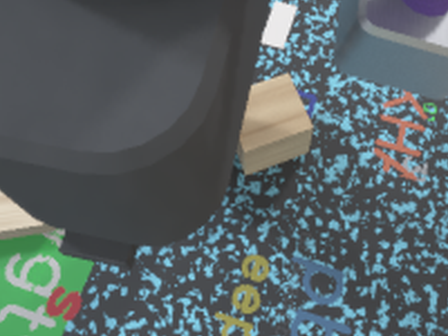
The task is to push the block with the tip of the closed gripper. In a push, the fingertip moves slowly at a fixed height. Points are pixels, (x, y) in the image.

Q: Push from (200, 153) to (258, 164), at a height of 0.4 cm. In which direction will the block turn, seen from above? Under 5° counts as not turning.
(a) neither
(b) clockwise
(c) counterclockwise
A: c
